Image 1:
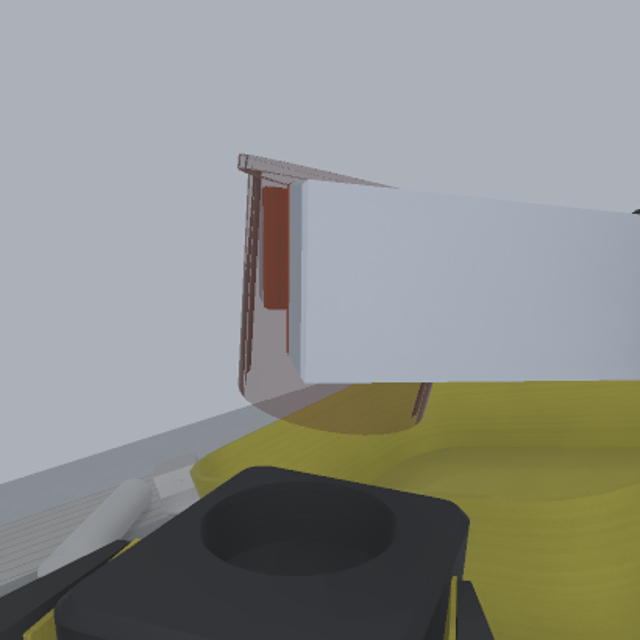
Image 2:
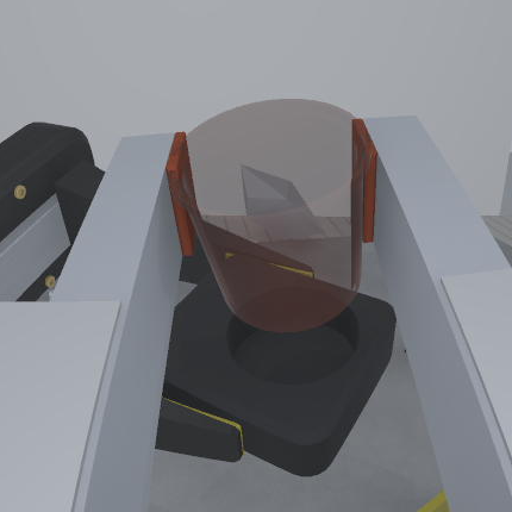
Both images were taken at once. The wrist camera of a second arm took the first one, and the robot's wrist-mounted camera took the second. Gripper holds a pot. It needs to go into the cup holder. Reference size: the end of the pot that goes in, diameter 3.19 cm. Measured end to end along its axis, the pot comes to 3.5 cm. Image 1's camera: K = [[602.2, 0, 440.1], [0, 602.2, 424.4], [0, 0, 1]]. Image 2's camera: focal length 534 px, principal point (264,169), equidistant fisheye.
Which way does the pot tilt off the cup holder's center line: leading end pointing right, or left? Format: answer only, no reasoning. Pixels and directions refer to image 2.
right
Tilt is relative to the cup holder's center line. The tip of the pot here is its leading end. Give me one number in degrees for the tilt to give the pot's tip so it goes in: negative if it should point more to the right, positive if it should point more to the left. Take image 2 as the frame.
+5.1°
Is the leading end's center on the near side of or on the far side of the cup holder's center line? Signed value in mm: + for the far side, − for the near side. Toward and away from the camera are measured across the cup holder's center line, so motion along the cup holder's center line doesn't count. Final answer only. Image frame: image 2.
-4.9
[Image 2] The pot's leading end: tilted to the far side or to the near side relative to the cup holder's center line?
far side
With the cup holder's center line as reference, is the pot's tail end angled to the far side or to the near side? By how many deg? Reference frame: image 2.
near side, 6.0 degrees
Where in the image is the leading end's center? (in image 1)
(334,394)
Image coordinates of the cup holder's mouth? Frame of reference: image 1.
(302,521)
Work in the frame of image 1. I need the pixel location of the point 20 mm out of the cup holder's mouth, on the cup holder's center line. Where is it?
(305,419)
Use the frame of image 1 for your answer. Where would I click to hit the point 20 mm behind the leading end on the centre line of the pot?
(353,281)
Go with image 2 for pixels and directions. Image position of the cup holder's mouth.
(292,331)
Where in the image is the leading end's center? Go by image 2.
(291,275)
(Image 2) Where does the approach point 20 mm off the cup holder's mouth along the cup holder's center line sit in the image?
(289,275)
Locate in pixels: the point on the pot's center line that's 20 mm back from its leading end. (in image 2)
(278,210)
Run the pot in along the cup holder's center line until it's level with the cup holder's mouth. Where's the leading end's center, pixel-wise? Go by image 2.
(294,345)
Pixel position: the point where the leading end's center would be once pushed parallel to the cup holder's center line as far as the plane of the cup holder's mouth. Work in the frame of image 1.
(329,519)
